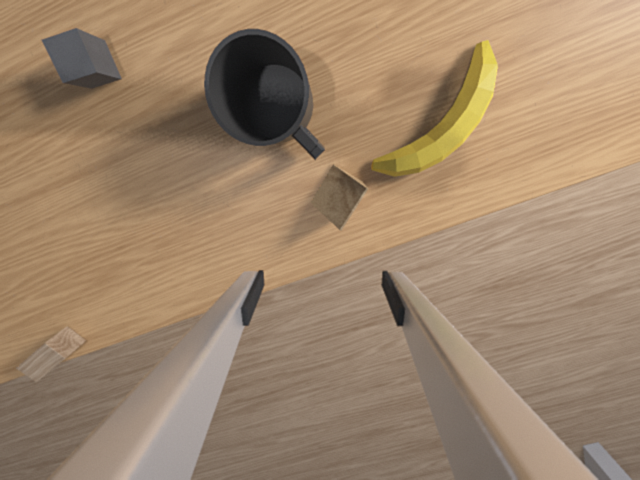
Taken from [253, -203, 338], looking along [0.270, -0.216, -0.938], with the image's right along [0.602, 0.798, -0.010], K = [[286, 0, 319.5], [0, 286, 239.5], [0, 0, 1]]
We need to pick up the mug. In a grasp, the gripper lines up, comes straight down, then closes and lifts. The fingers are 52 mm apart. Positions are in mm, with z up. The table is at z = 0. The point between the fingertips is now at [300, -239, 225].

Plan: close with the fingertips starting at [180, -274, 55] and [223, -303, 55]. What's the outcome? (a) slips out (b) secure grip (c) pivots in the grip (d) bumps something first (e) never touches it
e
